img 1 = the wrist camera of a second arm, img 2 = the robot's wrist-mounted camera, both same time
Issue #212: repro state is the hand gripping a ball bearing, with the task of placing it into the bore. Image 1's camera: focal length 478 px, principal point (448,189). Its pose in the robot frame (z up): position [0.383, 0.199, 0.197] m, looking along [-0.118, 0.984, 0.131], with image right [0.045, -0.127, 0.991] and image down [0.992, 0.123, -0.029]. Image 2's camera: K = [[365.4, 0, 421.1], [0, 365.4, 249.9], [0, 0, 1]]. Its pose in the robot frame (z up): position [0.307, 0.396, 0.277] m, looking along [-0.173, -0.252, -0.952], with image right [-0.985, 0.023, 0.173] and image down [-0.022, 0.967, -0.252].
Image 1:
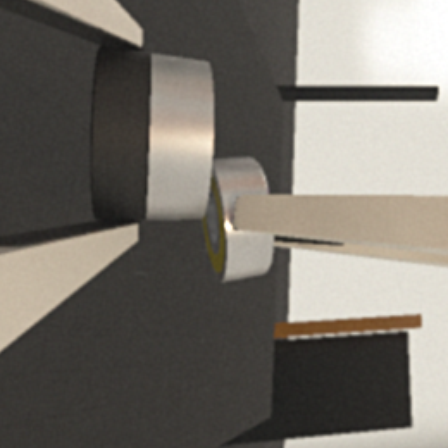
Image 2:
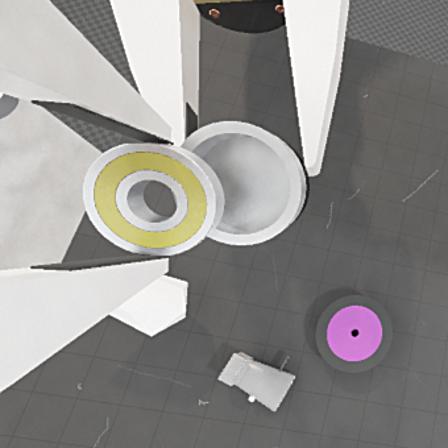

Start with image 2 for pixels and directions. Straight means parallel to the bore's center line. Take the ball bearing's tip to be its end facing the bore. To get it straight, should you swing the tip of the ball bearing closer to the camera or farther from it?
closer

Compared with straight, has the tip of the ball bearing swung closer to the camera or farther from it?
farther

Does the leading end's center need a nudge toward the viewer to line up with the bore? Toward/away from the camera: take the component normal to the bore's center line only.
yes

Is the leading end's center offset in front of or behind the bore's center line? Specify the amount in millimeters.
22.6 mm behind

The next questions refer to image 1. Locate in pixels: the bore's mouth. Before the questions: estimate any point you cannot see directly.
(203,141)

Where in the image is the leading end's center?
(212,220)

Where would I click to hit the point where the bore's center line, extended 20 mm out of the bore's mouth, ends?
(276,146)

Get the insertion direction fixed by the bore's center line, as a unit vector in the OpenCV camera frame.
[-0.84, -0.03, -0.54]

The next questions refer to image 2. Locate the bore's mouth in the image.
(237,185)

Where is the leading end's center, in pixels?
(166,197)

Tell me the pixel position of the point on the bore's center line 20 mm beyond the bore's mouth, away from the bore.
(216,186)

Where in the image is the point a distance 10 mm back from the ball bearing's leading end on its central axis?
(155,200)

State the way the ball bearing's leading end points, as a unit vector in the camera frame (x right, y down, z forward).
[-0.28, -0.24, 0.93]

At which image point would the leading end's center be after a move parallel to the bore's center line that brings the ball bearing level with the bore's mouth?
(171,197)

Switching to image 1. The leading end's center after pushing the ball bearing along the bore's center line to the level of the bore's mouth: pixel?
(200,220)

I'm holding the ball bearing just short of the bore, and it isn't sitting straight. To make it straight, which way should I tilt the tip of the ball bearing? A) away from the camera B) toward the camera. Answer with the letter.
A

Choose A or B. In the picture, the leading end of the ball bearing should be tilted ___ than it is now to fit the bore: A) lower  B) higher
B

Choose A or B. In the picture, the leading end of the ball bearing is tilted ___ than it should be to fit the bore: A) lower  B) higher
A
